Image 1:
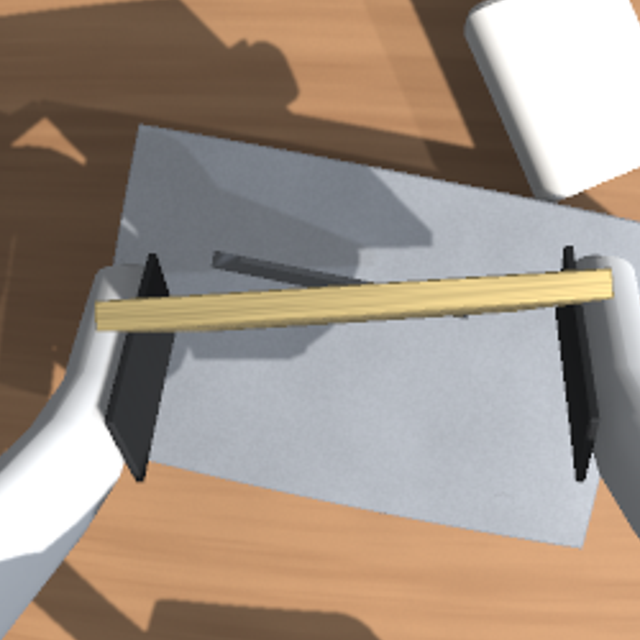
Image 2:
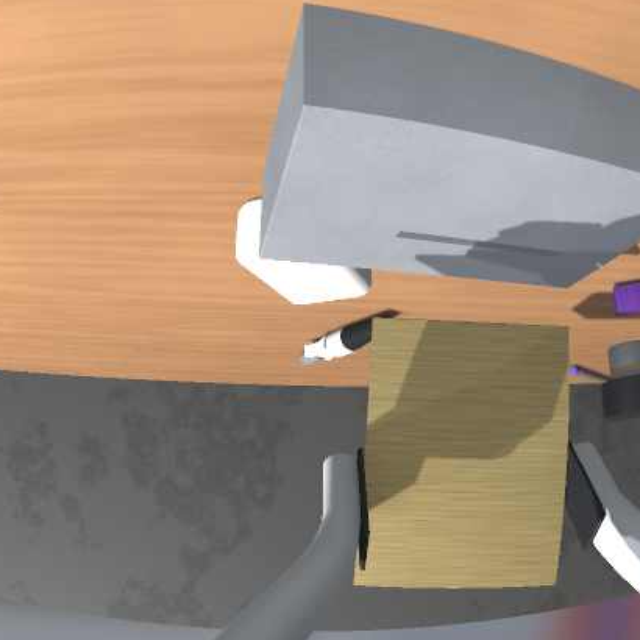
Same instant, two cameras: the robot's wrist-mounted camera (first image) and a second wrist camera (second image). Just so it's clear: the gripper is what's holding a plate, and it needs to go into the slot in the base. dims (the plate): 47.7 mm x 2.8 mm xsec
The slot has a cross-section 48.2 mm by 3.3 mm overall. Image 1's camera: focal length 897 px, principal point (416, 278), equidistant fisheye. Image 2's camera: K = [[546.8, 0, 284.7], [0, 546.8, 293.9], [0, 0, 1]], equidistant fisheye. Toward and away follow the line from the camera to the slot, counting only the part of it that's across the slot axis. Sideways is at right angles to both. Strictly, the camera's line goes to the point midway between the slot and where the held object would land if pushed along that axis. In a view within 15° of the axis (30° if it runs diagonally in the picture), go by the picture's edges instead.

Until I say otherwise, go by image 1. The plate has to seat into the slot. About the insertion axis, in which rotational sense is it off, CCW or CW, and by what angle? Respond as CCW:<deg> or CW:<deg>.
CCW:15.0
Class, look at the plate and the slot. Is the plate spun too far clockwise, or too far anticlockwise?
anticlockwise
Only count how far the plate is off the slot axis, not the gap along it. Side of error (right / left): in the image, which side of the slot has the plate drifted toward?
Right
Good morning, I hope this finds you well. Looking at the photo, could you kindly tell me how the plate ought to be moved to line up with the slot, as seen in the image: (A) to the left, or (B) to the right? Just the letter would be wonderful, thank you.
A
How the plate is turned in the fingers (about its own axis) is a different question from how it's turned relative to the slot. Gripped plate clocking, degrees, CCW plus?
+2.9°
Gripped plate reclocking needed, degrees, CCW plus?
-2.9°
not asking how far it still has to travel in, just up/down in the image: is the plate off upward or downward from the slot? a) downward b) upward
a
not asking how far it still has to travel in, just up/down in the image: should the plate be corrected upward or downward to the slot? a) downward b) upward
b
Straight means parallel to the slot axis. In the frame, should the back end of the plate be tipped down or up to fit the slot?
down
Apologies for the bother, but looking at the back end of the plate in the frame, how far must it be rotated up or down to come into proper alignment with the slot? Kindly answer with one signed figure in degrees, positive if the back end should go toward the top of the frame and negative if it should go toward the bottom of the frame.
-6.8°
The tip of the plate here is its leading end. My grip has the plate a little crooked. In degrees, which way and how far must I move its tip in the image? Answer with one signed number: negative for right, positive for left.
-3.5°
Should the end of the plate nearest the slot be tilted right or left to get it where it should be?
right
